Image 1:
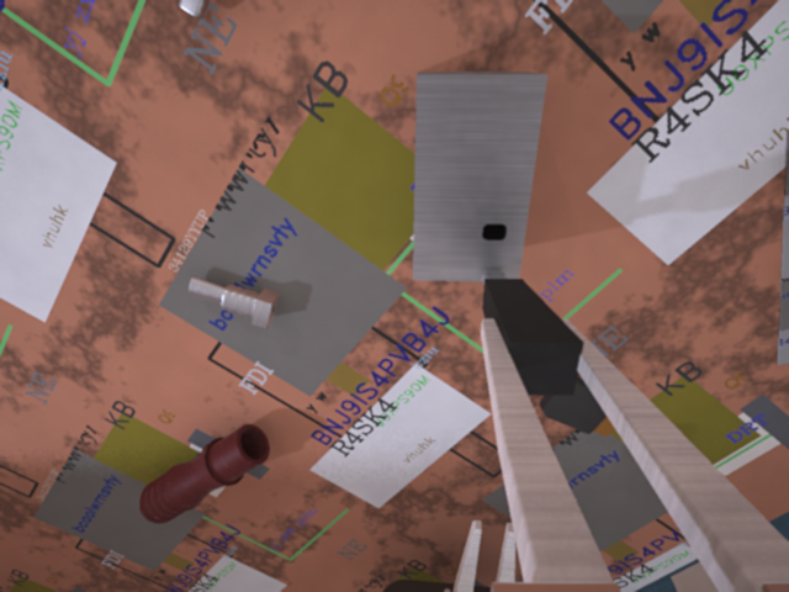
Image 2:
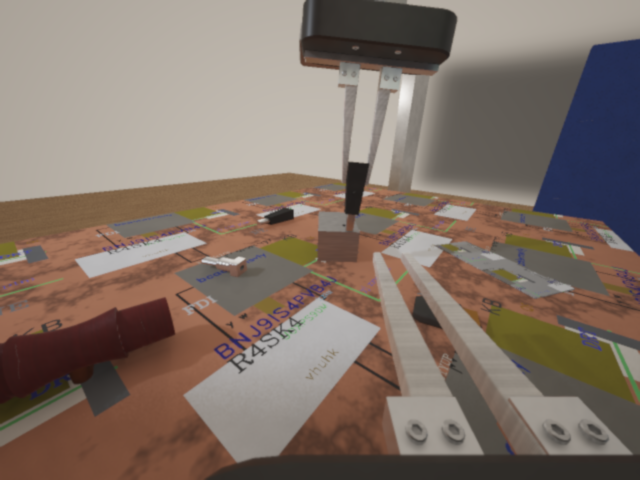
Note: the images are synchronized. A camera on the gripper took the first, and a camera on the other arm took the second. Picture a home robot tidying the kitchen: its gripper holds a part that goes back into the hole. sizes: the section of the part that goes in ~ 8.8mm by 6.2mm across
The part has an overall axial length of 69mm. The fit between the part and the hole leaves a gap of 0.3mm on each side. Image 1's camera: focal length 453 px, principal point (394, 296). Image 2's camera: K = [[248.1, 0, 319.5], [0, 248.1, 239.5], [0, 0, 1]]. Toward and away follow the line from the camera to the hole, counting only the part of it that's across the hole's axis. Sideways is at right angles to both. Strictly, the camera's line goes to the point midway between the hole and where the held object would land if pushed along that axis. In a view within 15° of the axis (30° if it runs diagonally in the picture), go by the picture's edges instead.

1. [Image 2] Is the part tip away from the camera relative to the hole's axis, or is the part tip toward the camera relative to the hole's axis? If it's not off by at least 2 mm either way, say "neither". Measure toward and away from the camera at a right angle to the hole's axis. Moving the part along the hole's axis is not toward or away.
toward

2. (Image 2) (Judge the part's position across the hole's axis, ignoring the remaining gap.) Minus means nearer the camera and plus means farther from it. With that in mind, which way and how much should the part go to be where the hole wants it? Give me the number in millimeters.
+18.3 mm
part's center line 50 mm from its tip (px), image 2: (355, 182)
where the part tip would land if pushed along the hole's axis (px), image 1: (492, 275)
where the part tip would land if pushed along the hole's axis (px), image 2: (348, 231)
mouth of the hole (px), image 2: (346, 225)
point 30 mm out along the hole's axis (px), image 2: (348, 199)

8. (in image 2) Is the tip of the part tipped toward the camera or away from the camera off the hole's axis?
toward

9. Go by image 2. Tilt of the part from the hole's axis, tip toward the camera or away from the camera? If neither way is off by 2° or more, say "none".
toward
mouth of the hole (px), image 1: (494, 232)

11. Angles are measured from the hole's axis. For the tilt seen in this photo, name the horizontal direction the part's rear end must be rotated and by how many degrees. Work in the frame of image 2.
Left, 3°
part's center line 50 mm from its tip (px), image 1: (524, 335)
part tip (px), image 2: (349, 230)

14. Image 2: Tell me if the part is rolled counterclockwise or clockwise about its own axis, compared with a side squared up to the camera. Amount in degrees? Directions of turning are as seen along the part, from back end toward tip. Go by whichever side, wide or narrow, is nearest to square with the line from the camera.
Hard to tell from this view: somewhere between 35° clockwise and 21° counterclockwise. A closer look or another angle would help.
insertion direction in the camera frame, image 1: [0.06, -0.47, 0.88]
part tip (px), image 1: (492, 276)
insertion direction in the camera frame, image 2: [-0.03, 0.93, 0.37]
